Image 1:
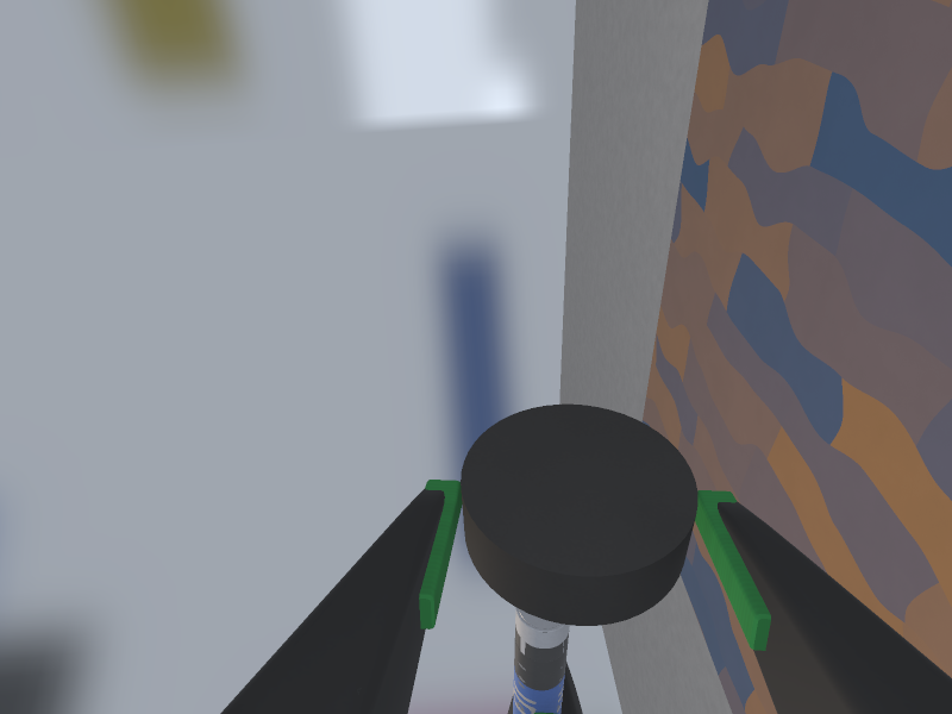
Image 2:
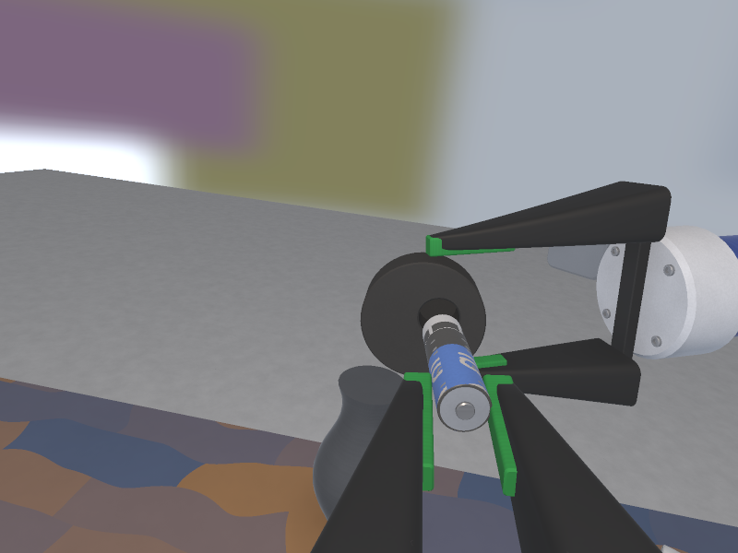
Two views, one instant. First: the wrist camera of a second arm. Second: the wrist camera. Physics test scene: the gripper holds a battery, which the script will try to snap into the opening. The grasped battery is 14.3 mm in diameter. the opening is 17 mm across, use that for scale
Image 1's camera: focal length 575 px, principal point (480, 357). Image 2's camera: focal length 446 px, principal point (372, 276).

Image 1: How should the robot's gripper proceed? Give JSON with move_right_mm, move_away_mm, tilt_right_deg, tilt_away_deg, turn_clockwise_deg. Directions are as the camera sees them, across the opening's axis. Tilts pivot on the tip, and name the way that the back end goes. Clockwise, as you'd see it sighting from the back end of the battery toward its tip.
{"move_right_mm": 4.3, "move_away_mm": 0.2, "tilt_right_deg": 1, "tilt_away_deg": 4, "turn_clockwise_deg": 0}
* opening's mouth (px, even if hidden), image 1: (564, 548)
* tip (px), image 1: (543, 606)
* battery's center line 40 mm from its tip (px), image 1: (537, 695)
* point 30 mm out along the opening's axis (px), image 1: (559, 622)
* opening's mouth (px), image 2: (438, 318)
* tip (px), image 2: (441, 332)
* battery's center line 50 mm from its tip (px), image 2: (464, 409)
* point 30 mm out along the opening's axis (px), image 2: (442, 350)
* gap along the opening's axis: 0.0235 m
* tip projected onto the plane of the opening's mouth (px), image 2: (438, 308)
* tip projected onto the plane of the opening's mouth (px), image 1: (545, 547)
